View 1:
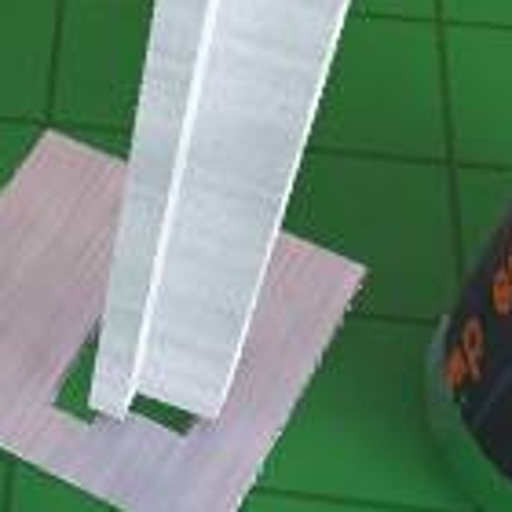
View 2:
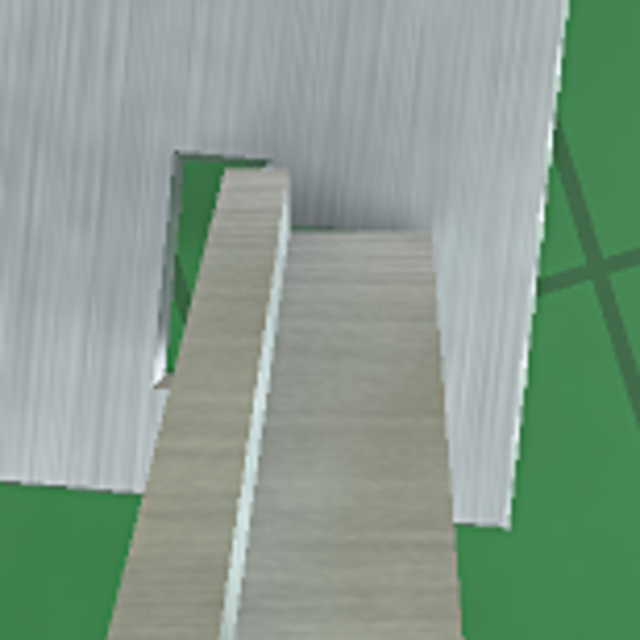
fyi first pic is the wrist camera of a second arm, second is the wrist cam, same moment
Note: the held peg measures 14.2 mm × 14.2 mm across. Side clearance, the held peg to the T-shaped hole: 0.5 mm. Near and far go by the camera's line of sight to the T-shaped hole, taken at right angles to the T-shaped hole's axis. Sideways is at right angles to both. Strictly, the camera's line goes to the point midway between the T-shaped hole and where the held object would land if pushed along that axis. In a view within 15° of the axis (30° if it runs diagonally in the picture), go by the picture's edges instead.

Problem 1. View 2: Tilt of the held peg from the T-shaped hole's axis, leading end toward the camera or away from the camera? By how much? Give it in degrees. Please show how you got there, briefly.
Leading end at (328, 269)
50 mm back along its center line: (309, 536)
If it were straight, that would be at (347, 538)
The difference has a component of 2.9 px toward the camera
At about 19.14 px/mm, that's 2.9 / 19.14 = 0.2 mm
Its tail end leans asin(0.2 / 50) = 0° that way
Answer: 0°

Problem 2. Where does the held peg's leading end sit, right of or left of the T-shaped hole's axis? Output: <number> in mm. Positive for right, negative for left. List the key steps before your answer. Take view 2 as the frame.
Leading end at (328, 269), T-shaped hole at (283, 281)
Gap along the axis ≈ 0.4 mm
Pushed straight in, it lands at (328, 268)
Its miss has a component of 45.1 px right
Scale that way ≈ 14.53 px/mm
Offset = 45.1 / 14.53 = 3.1 mm
Answer: 3.1

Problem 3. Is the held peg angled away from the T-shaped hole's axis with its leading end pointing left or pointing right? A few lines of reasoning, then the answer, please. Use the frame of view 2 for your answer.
Leading end at (328, 269)
50 mm back along its center line: (309, 536)
If it were straight, that would be at (347, 538)
The difference has a component of 37.9 px left
At about 19.93 px/mm, that's 37.9 / 19.93 = 1.9 mm
Its tail end leans asin(1.9 / 50) = 2° that way, so its leading end points right
Answer: Right

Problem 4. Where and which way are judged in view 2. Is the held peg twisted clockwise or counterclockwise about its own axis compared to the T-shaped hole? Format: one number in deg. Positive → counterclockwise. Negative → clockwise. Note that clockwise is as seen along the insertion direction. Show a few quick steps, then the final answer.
Across its leading end, its midline runs from (225, 268) to (432, 270)
Matched to the T-shaped hole, that would run from (226, 259) to (431, 280)
So it's rolled about 5° counterclockwise
Answer: 5
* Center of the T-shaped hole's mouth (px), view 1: (137, 382)
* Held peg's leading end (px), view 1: (165, 384)
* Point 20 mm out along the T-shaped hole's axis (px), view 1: (165, 284)
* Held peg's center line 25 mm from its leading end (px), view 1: (196, 254)
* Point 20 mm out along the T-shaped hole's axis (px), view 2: (284, 370)
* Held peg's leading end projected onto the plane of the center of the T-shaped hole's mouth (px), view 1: (164, 386)

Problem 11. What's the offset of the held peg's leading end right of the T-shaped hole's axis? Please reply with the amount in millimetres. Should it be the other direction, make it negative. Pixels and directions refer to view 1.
3.2

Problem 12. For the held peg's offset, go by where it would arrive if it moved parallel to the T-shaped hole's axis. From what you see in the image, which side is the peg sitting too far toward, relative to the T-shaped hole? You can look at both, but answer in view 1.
The right
